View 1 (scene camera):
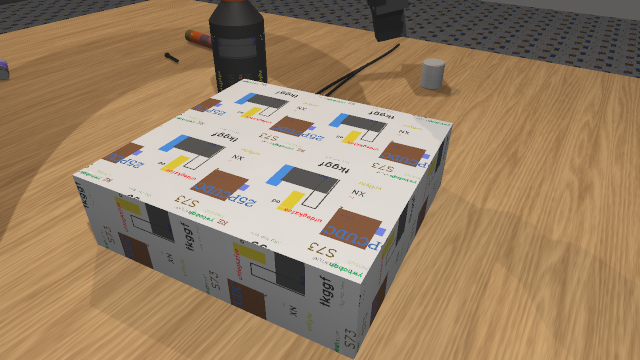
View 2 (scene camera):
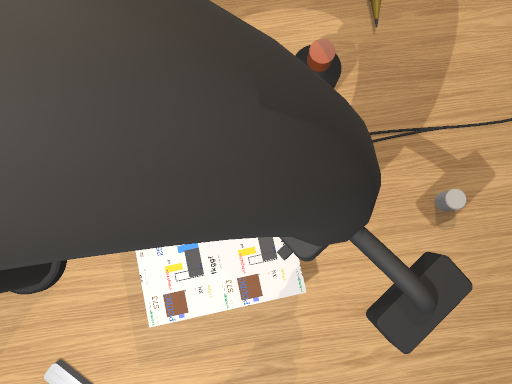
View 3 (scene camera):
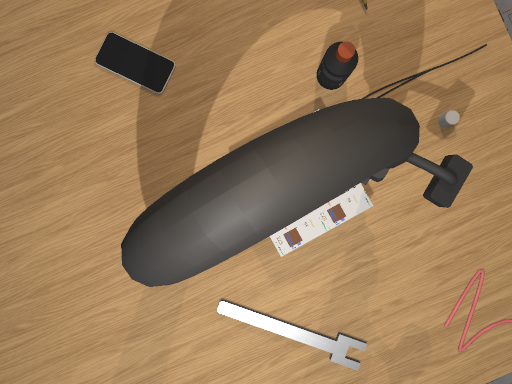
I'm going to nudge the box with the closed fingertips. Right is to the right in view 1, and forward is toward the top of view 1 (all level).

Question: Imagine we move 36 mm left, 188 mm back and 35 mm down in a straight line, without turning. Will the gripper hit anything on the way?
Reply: No
